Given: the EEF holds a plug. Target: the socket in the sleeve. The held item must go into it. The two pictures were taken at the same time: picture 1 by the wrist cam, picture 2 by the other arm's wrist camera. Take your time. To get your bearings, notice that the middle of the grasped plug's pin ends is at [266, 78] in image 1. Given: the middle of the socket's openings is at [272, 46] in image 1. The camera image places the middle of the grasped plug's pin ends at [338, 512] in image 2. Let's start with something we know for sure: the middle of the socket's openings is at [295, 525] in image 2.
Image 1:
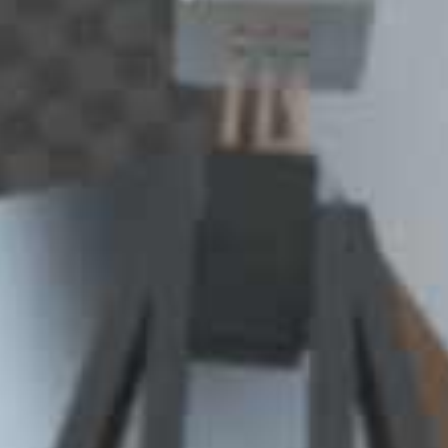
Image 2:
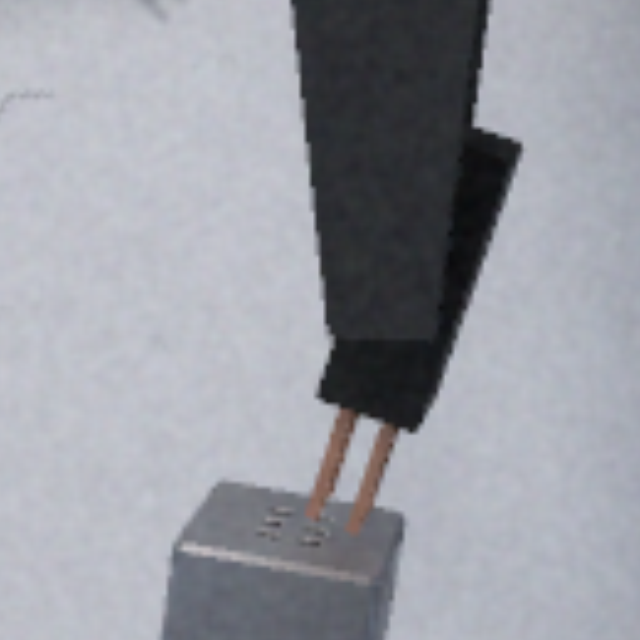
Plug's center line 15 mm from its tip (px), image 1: [253, 257]
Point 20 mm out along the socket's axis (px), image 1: [265, 270]
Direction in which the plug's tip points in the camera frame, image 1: [0.07, -0.94, 0.32]
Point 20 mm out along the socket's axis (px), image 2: [345, 188]
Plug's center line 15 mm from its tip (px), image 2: [419, 271]
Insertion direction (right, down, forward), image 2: [-0.13, 0.91, 0.38]
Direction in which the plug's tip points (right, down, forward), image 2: [-0.29, 0.86, 0.42]
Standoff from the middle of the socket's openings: 1 mm
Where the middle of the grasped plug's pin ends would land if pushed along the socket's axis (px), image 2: [335, 534]
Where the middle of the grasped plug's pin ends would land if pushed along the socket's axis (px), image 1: [266, 64]
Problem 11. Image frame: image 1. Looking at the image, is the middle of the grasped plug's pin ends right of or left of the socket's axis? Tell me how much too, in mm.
0 mm
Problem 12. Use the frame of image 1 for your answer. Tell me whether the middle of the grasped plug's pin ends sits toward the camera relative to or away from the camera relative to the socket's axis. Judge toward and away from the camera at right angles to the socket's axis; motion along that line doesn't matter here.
Away
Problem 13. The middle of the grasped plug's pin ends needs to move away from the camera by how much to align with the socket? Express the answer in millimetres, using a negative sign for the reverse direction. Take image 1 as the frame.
-2
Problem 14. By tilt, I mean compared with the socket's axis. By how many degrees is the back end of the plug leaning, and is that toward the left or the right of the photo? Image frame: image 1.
2°, toward the left.
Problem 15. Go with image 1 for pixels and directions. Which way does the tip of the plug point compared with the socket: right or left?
Right
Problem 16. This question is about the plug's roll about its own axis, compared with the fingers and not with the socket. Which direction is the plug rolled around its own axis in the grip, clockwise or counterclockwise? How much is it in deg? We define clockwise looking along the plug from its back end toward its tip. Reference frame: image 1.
3° clockwise
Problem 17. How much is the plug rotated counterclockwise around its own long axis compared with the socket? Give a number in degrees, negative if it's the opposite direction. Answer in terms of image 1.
-2
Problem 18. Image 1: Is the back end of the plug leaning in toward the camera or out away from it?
away
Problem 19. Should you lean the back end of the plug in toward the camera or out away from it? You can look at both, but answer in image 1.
toward
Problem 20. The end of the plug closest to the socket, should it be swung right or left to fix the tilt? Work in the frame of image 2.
It should be swung right.
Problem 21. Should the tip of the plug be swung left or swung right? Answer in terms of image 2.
It should be swung right.
